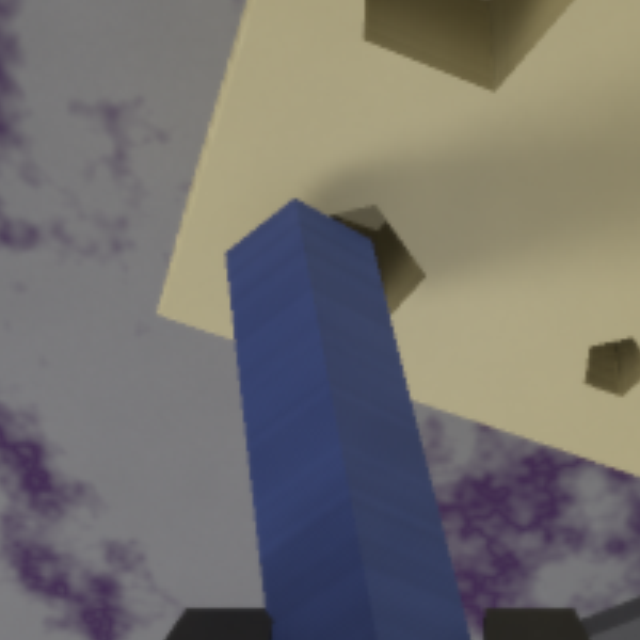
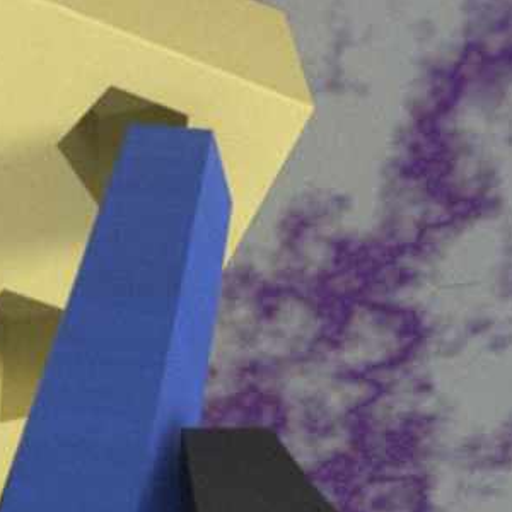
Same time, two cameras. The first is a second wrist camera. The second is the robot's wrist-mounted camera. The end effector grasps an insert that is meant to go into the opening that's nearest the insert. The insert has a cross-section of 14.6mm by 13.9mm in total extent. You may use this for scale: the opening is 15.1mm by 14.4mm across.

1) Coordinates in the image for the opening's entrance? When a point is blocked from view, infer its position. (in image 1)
[349, 271]

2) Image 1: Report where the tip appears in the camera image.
[299, 263]

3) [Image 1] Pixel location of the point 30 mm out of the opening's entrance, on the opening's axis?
[334, 440]

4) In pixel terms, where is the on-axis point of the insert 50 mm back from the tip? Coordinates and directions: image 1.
[360, 601]

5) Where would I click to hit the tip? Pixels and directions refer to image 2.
[169, 175]

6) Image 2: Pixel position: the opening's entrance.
[126, 149]

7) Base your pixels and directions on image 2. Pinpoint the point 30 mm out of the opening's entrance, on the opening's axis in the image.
[133, 297]

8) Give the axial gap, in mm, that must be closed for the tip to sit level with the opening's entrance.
2.1 mm

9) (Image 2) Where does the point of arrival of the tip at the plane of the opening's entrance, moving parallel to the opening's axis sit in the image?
[168, 166]

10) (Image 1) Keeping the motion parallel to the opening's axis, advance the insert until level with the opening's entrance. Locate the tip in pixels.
[300, 253]

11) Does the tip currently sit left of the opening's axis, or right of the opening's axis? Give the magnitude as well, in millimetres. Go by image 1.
Left, 5.1 mm

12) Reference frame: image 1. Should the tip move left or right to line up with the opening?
Right

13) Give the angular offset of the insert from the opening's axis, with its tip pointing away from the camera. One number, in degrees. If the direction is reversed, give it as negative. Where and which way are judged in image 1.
-1.0

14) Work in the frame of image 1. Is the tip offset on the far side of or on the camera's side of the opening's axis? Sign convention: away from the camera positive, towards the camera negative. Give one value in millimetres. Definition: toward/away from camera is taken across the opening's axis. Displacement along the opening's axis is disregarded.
-1.3

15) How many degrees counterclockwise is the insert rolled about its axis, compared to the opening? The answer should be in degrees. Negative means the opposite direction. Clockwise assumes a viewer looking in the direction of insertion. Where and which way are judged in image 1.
22.1

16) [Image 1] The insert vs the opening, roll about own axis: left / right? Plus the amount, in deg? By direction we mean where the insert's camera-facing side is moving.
Left, 22.1°

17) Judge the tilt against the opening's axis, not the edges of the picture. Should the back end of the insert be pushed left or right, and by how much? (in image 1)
Left, 9.3°

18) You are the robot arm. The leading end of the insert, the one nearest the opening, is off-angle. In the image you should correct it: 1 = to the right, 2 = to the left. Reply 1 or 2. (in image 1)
1
